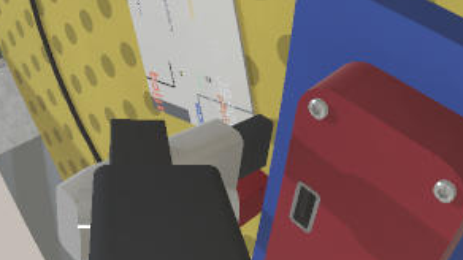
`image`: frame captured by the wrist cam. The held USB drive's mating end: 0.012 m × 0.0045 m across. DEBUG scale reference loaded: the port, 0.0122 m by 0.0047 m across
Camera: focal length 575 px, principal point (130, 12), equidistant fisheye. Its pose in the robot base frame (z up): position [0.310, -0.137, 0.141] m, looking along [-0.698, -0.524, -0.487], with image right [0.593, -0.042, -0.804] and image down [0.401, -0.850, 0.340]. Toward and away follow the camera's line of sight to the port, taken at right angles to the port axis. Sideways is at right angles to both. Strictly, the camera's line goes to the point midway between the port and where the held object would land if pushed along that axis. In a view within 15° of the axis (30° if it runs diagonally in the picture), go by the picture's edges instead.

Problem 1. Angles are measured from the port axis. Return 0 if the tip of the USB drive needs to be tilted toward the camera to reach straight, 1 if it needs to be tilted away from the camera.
0
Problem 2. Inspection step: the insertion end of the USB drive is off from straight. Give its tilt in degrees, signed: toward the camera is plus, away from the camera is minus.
-8°
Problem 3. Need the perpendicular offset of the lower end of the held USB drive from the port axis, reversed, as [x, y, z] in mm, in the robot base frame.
[14.0, -12.5, 0.0]
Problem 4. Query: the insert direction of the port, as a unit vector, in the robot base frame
[0.00, 0.00, -1.00]
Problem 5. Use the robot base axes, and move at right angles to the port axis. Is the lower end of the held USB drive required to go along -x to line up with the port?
no
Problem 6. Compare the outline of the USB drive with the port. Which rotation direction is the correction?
Clockwise
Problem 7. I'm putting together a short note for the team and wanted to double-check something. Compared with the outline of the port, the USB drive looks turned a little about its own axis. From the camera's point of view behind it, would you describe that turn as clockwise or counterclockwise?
Counterclockwise
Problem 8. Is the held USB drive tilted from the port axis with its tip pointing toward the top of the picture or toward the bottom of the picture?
down
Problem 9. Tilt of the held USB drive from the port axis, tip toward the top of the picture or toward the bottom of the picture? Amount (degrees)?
6° down
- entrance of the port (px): (304, 208)
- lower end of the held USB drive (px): (263, 139)
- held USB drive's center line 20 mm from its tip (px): (196, 171)
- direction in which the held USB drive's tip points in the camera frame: [0.82, -0.19, 0.55]
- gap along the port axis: 1.1 mm
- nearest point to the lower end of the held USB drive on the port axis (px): (301, 210)
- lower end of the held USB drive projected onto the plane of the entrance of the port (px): (266, 137)
